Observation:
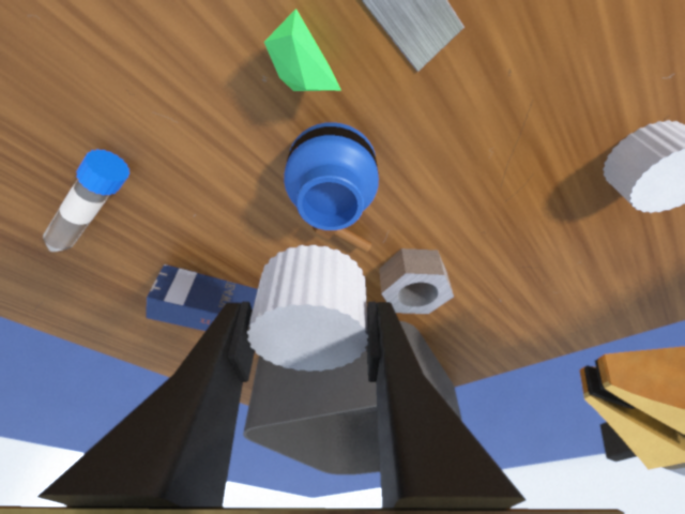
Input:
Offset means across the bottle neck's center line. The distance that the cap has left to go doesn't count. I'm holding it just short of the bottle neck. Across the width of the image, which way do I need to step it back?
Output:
To the right.
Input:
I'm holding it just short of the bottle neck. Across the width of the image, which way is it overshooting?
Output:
To the left.
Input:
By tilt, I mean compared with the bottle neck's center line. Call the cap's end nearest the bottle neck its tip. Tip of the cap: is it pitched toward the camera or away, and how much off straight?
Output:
Away, 2°
